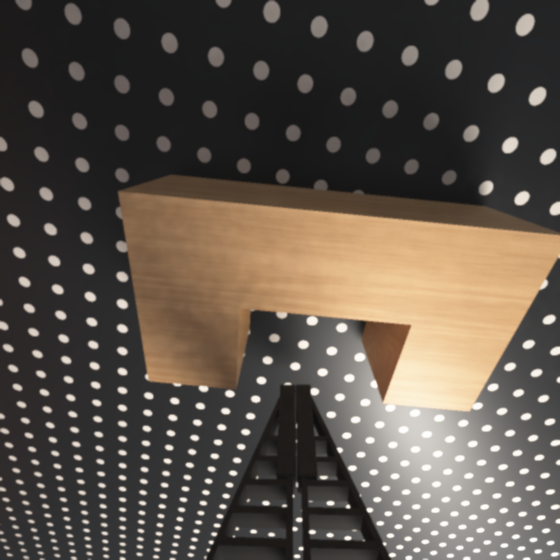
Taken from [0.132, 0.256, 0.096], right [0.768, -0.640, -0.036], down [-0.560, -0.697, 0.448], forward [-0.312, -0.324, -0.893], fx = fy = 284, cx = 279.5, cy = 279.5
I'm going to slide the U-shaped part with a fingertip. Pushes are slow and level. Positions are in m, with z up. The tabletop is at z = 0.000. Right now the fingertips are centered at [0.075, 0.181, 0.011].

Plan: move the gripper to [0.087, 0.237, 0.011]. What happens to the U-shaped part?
It slides, and turns clockwise by about 30° (seen from above).
